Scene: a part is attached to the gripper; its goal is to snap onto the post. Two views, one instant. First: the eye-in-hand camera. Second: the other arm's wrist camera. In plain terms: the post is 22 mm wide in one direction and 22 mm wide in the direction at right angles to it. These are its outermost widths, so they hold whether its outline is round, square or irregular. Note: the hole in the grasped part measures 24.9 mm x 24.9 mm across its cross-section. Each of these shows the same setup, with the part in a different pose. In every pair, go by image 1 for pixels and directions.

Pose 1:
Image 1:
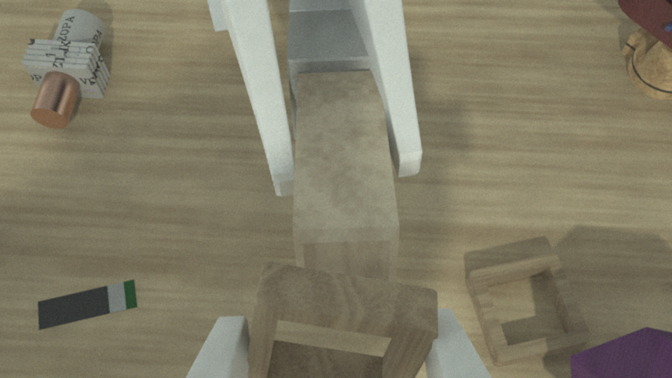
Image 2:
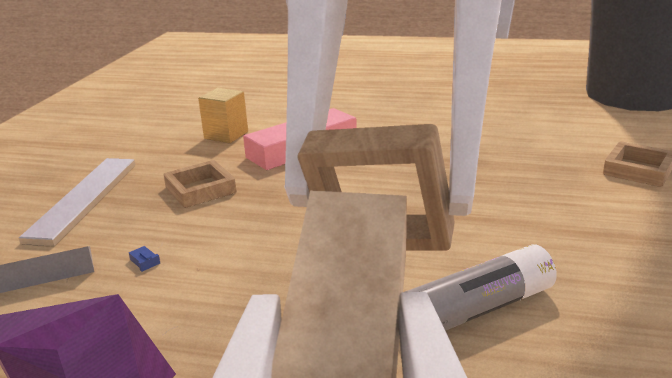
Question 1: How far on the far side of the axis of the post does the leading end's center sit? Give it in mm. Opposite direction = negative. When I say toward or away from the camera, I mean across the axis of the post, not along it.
5

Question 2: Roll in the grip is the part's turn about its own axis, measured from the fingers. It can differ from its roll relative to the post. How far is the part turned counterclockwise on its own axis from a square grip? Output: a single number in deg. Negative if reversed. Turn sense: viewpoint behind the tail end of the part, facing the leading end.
-11

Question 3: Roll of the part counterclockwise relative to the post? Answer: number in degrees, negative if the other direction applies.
-11

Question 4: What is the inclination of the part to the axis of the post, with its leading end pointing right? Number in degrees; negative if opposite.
6

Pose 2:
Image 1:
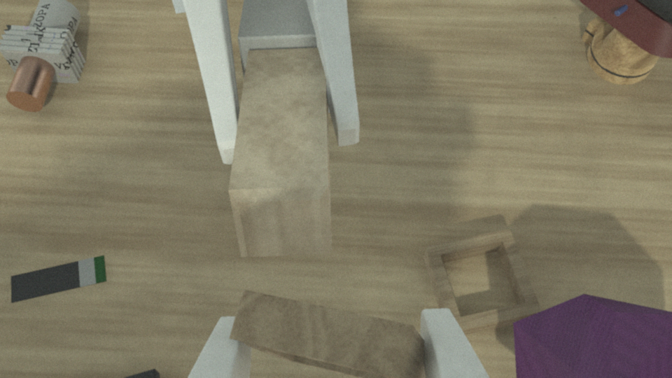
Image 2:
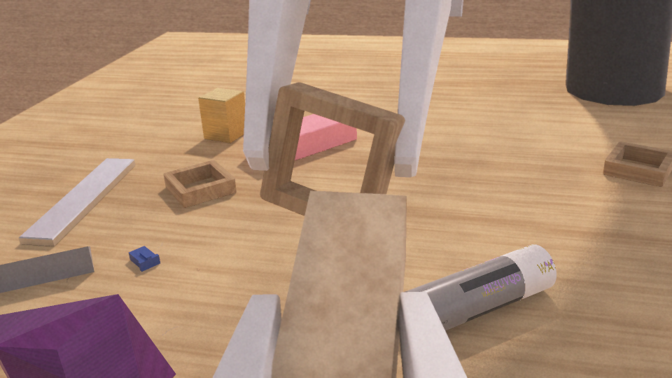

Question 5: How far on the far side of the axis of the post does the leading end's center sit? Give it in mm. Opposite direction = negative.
4

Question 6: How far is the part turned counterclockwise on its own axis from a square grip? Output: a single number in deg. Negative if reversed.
13

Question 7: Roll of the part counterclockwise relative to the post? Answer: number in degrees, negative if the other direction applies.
8

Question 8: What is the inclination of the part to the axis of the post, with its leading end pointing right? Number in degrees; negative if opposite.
14

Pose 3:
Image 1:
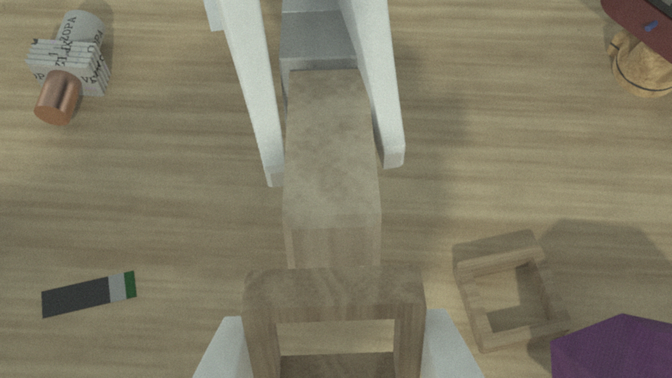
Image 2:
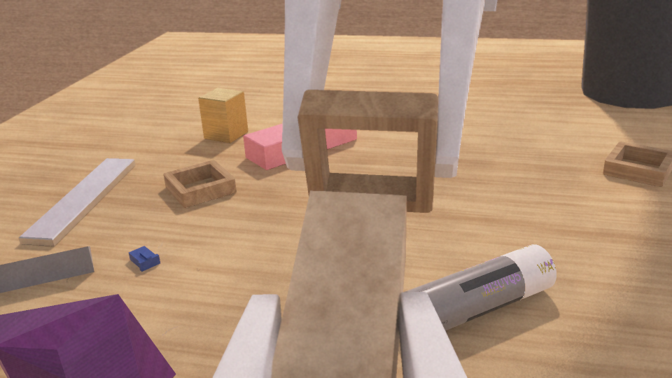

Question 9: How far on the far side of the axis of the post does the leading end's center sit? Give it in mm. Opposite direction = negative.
0

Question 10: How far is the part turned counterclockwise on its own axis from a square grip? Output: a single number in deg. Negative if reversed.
0

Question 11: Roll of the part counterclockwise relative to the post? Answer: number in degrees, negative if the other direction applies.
0

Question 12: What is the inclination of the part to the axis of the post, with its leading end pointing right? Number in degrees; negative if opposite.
0

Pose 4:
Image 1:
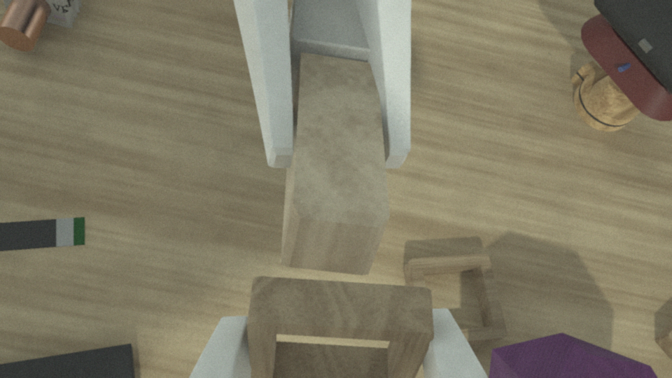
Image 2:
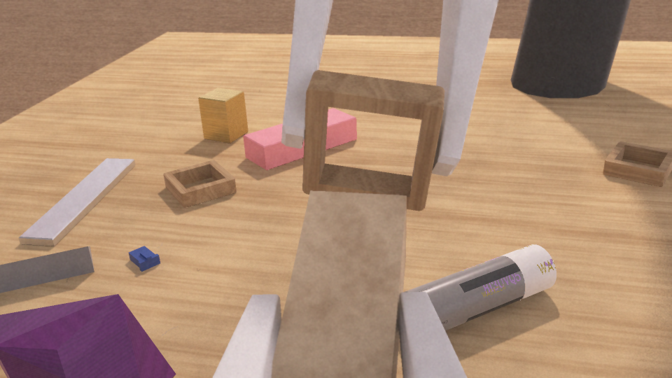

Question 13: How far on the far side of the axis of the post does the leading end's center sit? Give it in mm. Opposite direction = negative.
-2

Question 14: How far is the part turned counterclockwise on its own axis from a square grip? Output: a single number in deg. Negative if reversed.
-6

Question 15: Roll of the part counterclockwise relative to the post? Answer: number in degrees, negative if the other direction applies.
6

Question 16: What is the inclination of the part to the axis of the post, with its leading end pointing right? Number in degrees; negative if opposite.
2
